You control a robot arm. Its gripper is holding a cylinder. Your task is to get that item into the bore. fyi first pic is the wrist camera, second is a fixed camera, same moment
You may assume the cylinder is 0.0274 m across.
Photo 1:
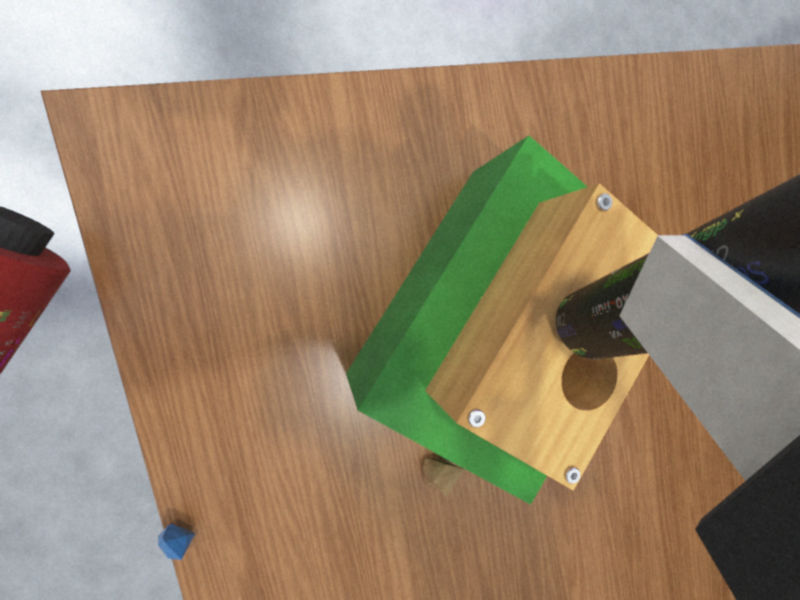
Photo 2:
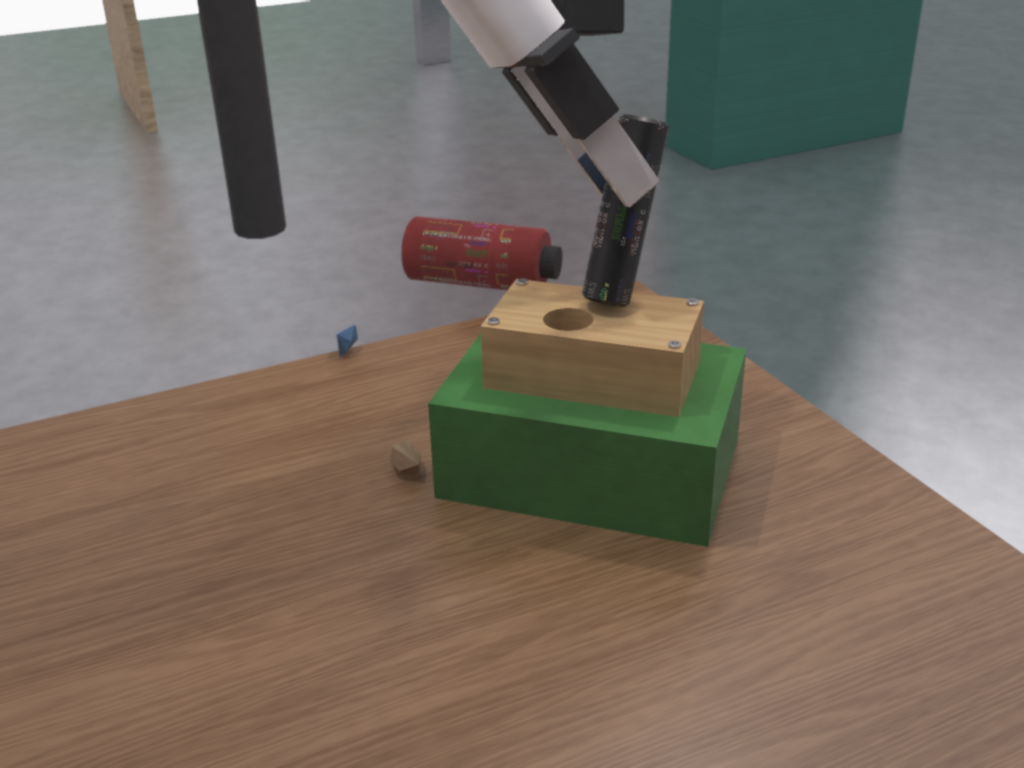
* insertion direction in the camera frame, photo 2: [0.02, 0.87, 0.50]
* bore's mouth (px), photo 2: (568, 319)
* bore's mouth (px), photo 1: (590, 378)
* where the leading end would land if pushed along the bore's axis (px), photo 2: (604, 309)
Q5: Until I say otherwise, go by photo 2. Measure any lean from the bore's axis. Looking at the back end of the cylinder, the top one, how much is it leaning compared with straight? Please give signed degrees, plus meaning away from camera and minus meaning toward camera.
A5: +19°
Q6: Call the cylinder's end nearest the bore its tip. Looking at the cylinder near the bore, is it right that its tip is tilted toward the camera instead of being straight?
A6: Yes
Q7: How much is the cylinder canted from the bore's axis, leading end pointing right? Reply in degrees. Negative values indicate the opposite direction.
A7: -11
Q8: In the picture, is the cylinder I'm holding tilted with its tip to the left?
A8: Yes
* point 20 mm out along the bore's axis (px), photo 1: (632, 393)
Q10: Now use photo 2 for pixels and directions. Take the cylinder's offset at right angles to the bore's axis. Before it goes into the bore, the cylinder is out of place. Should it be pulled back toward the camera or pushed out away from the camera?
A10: Pulled back
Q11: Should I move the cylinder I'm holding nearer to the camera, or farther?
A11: I should move it nearer.
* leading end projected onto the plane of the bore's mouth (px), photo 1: (580, 323)
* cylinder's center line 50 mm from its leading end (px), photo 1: (686, 294)
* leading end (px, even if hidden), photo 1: (588, 324)
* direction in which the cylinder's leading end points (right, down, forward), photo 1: [0.01, 0.22, 0.98]
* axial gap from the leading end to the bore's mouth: 4.5 mm
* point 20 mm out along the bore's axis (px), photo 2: (568, 285)
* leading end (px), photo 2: (605, 301)
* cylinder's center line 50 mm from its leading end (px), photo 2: (624, 212)
